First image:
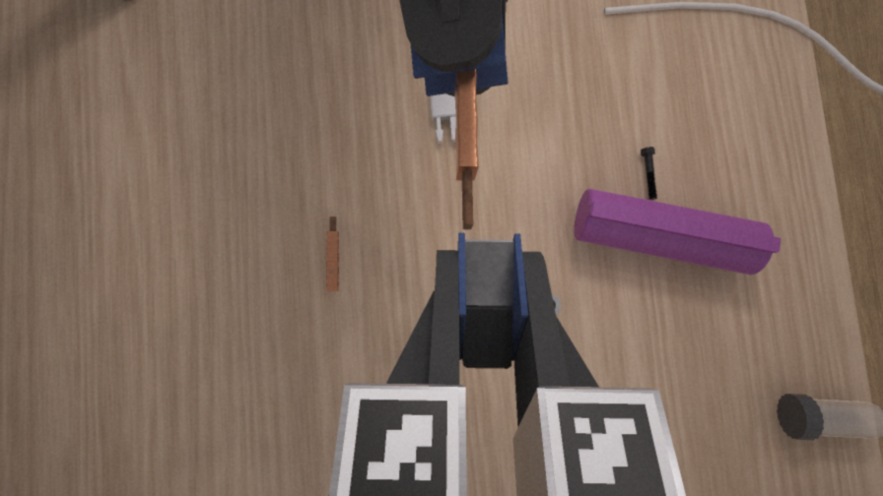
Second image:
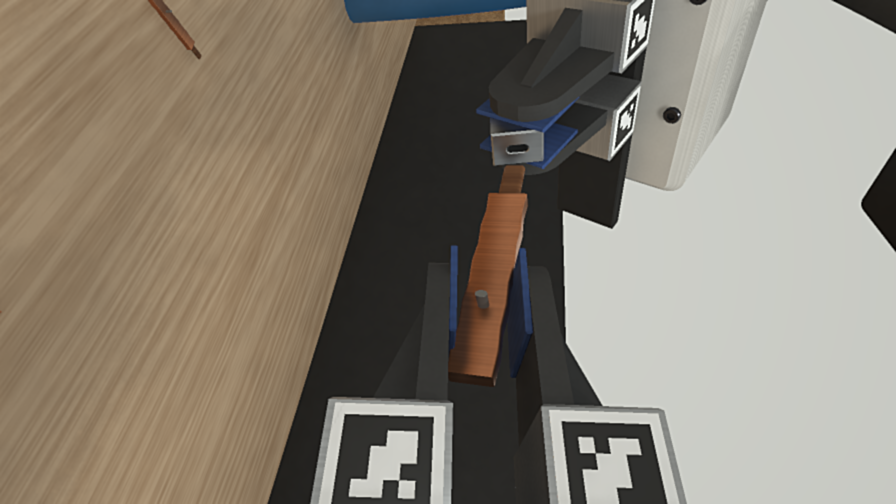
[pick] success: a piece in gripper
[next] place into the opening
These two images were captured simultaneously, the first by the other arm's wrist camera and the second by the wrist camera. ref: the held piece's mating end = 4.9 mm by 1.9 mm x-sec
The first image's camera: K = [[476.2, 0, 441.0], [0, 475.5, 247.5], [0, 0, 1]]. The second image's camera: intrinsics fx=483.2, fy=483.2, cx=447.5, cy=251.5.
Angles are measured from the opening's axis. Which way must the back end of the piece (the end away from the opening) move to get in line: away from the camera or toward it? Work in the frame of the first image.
Toward it
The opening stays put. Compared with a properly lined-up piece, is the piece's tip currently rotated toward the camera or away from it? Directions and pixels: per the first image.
The tip is rotated 11° toward the camera.
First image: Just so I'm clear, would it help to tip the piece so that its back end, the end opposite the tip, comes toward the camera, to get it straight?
Yes
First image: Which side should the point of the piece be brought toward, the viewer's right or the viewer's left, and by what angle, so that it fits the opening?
The viewer's left, 2°
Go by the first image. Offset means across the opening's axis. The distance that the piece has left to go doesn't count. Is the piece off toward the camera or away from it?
away
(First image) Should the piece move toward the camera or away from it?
toward
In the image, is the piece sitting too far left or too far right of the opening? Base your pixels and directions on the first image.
Left
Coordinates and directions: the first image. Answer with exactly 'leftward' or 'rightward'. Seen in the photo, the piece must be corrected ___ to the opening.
rightward
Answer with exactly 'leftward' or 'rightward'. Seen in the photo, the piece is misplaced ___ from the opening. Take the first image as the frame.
leftward
